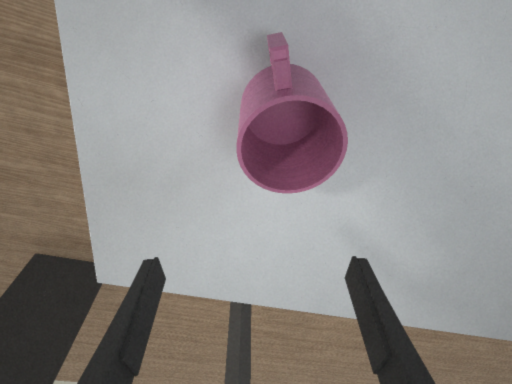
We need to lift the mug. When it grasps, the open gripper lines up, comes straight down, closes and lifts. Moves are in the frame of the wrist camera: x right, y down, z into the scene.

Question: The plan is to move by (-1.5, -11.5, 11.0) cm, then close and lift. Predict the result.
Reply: It's held firmly, and lifts cleanly.
